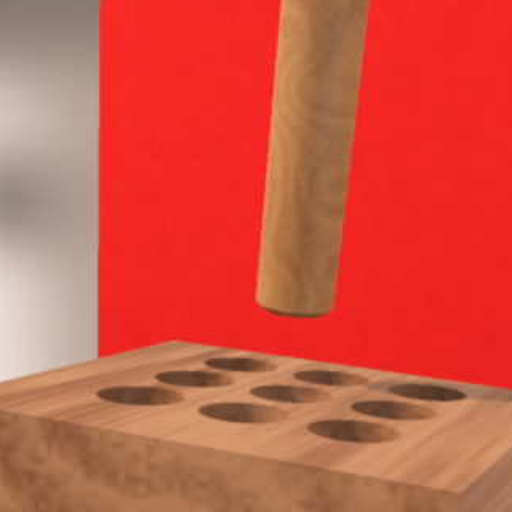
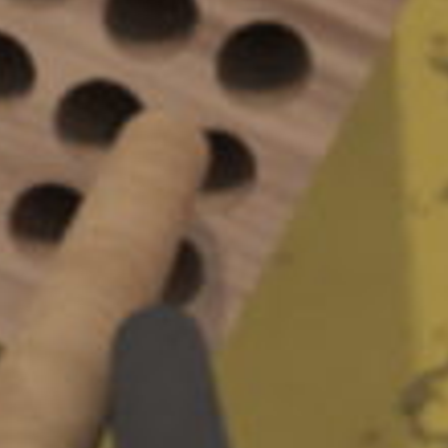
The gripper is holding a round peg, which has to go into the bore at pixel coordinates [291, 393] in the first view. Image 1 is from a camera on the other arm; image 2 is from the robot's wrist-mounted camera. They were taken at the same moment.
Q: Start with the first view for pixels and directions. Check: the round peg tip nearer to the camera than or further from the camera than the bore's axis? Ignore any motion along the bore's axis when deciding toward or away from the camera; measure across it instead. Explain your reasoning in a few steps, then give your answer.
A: The first view: leading end at [294, 309], bore at [291, 393]
The second view: leading end at [163, 151], bore at [100, 123]
Let g be the gap along the axis, d the offset away from the first view's camera, and s the offset to the right in the first view
s ≈ -0.5 mm
In the first view it looks 12.7 mm out along the axis: 0.98 g + 0.2 d = 12.7
In the second view it looks 8.7 mm across the axis (right is positive): 0.98 d + 0.2 s = 8.7
Solving: g = 11.1 mm, d = 9.0 mm
Answer: further
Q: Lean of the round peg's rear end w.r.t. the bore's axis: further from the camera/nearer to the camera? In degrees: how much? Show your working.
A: If it were straight, the round peg would be seen about 83° from end-on
It's seen about 76° from end-on
Its rear end leans 83 - 76 = 7° nearer to the camera, so its leading end points further from the camera
Answer: nearer, 7°
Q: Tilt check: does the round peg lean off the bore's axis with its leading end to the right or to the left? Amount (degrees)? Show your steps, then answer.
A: Leading end at [294, 309]
30 mm back along its center line: [315, 97]
If it were straight, that would be at [308, 96]
The difference has a component of 7.2 px to the right
At about 7.07 px/mm, that's 7.2 / 7.07 = 1.0 mm
Its rear end leans asin(1.0 / 30) = 2° that way, so its leading end points to the left
Answer: left, 2°
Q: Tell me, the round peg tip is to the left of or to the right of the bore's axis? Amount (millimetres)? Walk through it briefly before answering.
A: Leading end at [294, 309], bore at [291, 393]
Gap along the axis ≈ 11.1 mm
Pushed straight in, it lands at [289, 382]
Its miss has a component of 3.1 px to the left
Scale that way ≈ 6.57 px/mm
Offset = 3.1 / 6.57 = 0.5 mm
Answer: left, 0.5 mm
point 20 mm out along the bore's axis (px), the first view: [300, 254]
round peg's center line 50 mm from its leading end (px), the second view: [81, 331]
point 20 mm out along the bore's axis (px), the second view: [87, 176]
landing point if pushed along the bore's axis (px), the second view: [167, 122]
